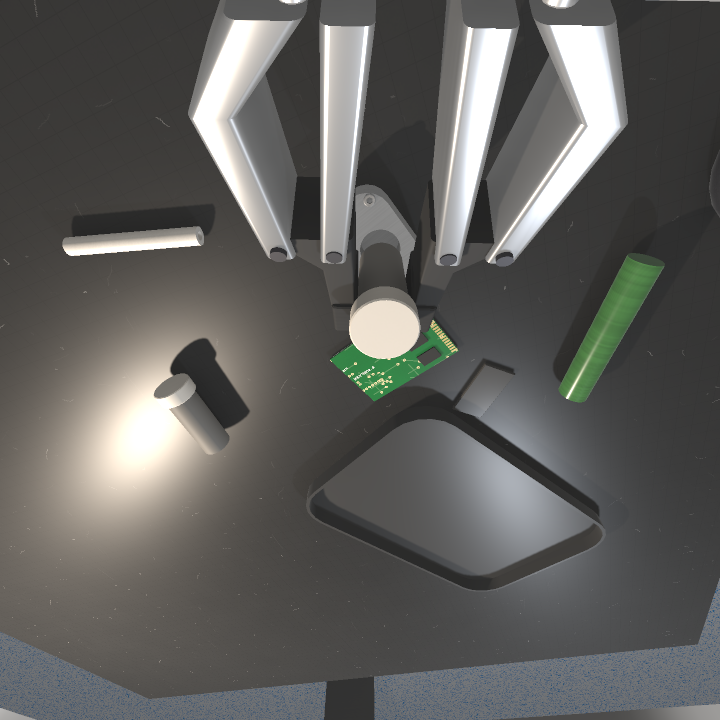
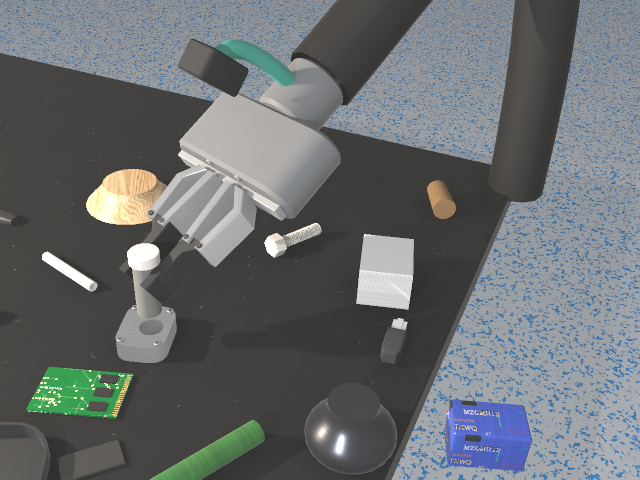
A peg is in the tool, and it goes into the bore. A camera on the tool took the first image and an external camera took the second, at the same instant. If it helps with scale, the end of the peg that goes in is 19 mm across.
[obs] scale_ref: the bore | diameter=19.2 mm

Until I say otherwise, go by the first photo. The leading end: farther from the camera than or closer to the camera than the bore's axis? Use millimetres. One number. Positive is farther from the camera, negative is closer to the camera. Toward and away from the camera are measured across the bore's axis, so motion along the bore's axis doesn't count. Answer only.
0.0

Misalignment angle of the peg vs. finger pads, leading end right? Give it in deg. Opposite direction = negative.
0
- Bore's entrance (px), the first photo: [380, 249]
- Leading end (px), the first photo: [380, 263]
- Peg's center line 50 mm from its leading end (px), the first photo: [384, 321]
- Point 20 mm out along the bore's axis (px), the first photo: [381, 266]
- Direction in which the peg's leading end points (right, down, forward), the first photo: [0.02, -0.59, 0.81]
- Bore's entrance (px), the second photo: [151, 327]
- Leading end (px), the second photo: [149, 310]
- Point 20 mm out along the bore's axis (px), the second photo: [149, 307]
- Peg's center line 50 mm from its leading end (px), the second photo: [144, 258]
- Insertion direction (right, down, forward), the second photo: [-0.04, 0.83, 0.56]
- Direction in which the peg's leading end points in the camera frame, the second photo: [-0.04, 0.83, 0.55]
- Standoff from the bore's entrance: 17.0 mm
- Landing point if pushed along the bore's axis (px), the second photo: [151, 327]
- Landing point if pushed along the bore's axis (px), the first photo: [380, 249]

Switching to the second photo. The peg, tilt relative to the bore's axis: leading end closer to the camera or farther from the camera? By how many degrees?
0°
